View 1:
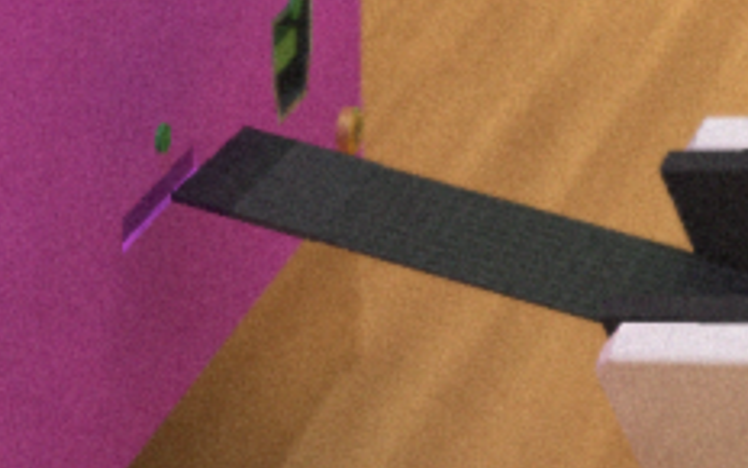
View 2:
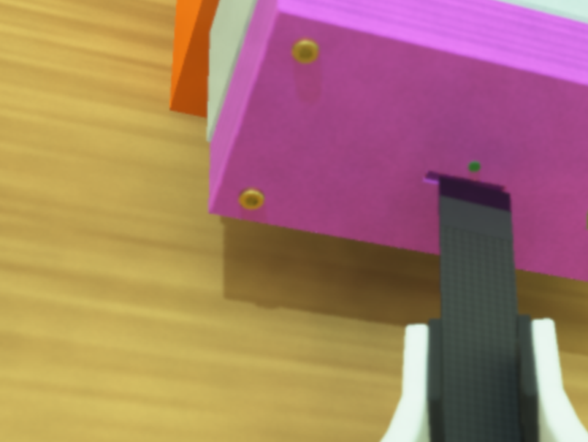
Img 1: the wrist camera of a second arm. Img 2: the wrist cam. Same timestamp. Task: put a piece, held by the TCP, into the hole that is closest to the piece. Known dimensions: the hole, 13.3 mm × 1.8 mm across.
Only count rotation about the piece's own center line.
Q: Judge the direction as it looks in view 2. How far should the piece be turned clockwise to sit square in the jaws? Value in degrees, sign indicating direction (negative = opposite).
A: -23
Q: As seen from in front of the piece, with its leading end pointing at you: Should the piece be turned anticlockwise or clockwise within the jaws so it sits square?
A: Clockwise
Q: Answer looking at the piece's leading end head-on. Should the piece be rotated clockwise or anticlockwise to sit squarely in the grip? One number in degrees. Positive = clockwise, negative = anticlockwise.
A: 23
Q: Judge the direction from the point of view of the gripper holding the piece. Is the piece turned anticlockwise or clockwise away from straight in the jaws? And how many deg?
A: Clockwise, 23°
